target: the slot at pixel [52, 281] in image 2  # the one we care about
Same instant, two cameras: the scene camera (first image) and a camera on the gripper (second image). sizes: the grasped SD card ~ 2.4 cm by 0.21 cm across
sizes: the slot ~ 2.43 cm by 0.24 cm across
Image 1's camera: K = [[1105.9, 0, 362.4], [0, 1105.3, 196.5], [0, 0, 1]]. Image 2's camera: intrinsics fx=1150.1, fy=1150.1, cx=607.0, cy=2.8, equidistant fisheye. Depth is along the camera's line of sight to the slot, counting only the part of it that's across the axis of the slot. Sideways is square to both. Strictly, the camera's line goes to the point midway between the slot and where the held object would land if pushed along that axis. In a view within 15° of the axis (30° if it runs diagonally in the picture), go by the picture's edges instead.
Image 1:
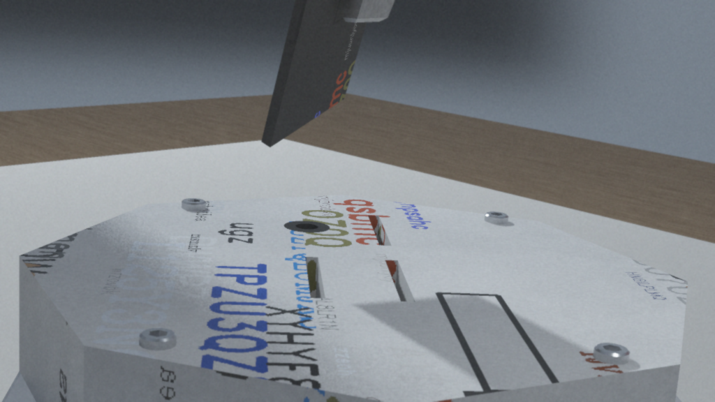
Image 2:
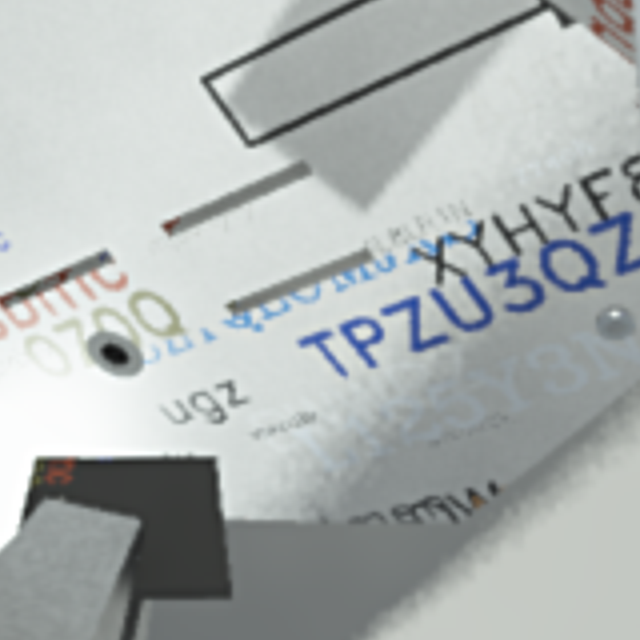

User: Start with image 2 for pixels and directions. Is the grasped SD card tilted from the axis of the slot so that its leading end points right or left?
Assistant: left
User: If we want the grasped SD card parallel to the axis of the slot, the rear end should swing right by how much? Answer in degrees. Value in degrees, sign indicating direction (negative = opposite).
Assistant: -5
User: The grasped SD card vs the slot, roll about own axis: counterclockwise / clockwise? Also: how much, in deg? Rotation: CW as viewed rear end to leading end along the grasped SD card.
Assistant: clockwise, 35 degrees
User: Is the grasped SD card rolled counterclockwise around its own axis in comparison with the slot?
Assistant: no
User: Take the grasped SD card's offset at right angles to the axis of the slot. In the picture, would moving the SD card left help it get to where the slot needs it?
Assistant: Yes
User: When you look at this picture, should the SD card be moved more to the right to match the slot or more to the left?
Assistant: left
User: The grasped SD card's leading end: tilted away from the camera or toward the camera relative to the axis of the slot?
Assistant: away
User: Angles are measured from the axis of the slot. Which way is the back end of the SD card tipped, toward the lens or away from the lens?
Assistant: Toward the lens
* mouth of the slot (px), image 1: (379, 229)
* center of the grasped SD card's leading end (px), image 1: (304, 120)
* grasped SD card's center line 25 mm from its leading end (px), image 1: (334, 8)
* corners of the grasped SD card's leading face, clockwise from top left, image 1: (260, 142), (335, 94), (344, 99), (269, 148)
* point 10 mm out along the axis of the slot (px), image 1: (382, 181)
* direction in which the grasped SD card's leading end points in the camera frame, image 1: [-0.24, 0.74, 0.63]
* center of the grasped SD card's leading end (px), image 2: (126, 462)
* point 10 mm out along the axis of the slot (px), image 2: (25, 325)
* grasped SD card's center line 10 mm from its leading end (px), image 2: (123, 497)
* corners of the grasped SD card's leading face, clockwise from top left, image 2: (34, 452), (217, 456), (218, 470), (35, 467)
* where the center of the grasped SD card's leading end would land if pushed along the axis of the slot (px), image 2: (177, 345)
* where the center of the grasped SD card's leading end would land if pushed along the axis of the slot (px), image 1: (297, 240)
